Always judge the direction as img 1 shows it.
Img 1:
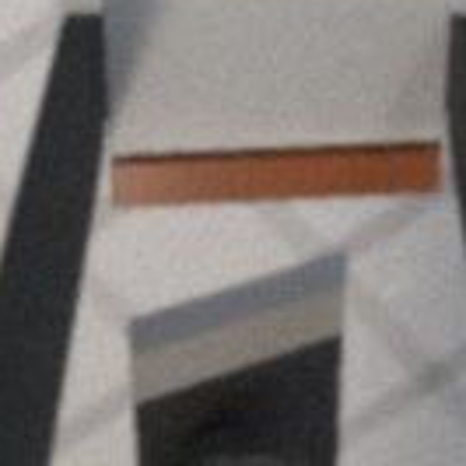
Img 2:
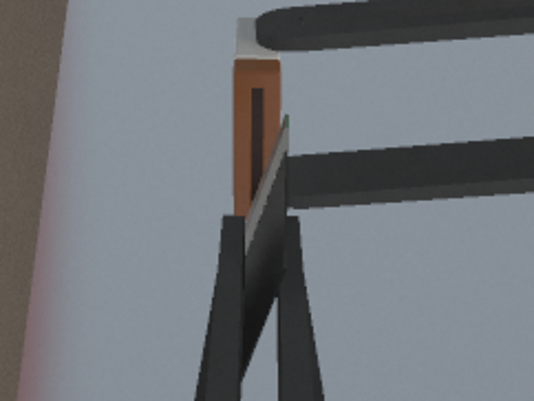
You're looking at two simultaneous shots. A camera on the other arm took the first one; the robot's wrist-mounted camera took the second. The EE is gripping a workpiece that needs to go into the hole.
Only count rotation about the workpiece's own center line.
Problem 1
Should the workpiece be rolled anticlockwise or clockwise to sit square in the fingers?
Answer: clockwise
